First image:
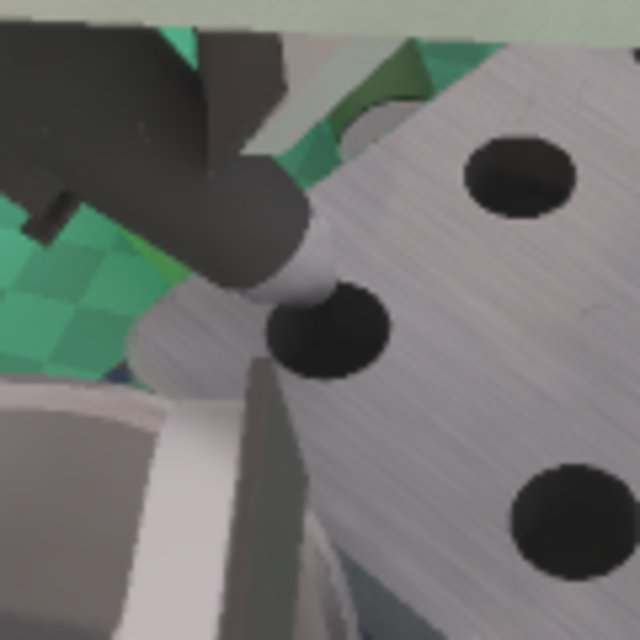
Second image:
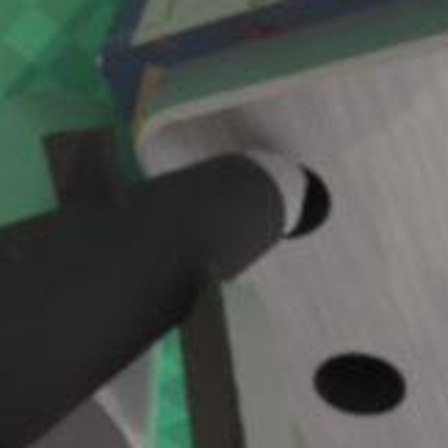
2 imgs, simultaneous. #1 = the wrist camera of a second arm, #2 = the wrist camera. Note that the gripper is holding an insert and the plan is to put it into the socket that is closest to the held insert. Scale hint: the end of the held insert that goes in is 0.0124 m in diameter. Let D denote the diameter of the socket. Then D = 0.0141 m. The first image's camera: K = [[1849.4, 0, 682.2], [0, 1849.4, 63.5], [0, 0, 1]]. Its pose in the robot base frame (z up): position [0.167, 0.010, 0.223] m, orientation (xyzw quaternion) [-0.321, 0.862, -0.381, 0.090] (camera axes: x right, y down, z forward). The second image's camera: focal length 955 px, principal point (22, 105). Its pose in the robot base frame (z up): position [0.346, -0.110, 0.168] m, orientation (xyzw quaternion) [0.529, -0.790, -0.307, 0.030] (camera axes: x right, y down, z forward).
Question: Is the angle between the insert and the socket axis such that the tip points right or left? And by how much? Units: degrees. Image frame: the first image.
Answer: 32° right

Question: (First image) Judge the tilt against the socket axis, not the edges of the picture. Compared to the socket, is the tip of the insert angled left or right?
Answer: Right.

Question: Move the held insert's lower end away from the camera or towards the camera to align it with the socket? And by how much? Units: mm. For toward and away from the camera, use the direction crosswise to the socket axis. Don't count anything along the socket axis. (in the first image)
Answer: 5.2 mm towards

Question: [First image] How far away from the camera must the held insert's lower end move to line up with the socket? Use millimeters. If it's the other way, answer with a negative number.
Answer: -5.2
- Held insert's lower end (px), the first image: (317, 285)
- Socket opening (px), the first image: (328, 329)
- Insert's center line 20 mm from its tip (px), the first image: (208, 193)
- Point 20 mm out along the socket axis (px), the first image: (320, 212)
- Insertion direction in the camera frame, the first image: [-0.09, 0.72, 0.69]
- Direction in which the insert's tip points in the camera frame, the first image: [0.45, 0.57, 0.69]
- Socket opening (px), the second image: (280, 200)
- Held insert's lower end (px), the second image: (287, 178)
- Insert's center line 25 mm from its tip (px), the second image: (174, 239)
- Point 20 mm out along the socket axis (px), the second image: (271, 295)
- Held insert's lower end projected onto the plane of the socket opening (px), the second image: (288, 171)
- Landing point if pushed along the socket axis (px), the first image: (318, 294)

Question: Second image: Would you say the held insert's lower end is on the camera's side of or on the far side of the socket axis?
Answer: Camera's side
